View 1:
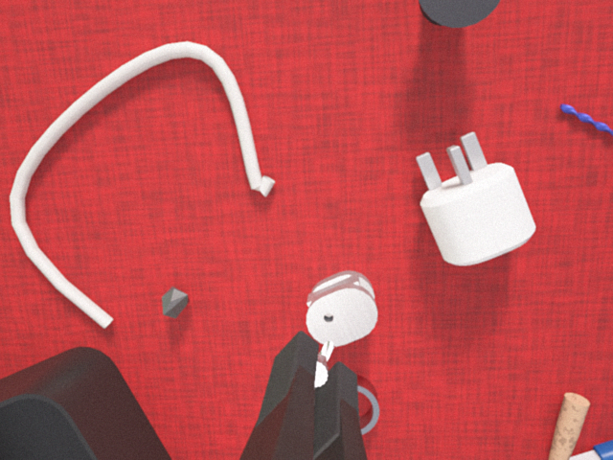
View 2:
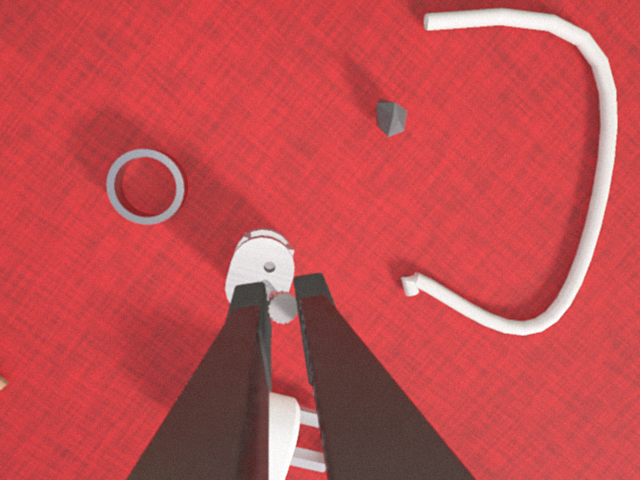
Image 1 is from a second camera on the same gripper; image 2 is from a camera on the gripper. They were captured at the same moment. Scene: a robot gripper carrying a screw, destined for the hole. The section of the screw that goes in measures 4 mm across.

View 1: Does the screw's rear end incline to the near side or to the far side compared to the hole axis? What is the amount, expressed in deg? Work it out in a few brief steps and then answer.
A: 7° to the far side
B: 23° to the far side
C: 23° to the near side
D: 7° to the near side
Tip at (329, 345)
20 mm back along its center line: (320, 362)
If it were straight, that would be at (328, 369)
The difference has a component of 5.8 px to the near side
At about 2.35 px/mm, that's 5.8 / 2.35 = 2.5 mm
Its rear end leans asin(2.5 / 20) = 7° that way, so its tip points to the far side
Answer: D

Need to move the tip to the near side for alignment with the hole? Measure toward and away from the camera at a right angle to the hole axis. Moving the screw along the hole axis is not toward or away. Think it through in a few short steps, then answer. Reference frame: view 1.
View 1: tip at (329, 345), hole at (328, 317)
View 2: tip at (264, 284), hole at (269, 267)
Let g be the gap along the axis, d the offset away from view 1's camera, and s the offset to the right in view 1
s ≈ 1.2 mm
In view 1 it looks 11.3 mm out along the axis: 0.41 g + 0.91 d - 0.01 s = 11.3
In view 2 it looks 6.3 mm out along the axis: 0.24 g - 0.65 d + 0.72 s = 6.3
Solving: g = 25.4 mm, d = 1.0 mm
Answer: yes

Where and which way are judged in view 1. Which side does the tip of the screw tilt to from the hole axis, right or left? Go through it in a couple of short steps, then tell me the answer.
Tip at (329, 345)
20 mm back along its center line: (320, 362)
If it were straight, that would be at (328, 369)
The difference has a component of 8.5 px left
At about 2.6 px/mm, that's 8.5 / 2.6 = 3.3 mm
Its rear end leans asin(3.3 / 20) = 9° that way, so its tip points right
Answer: right
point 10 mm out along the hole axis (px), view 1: (328, 326)
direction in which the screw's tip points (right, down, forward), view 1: [0.24, -0.10, 0.97]
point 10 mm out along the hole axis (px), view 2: (269, 273)
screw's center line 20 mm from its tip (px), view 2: (276, 298)
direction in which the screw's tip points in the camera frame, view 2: [-0.29, -0.15, 0.95]
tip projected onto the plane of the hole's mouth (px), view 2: (265, 267)
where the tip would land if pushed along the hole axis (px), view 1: (331, 320)
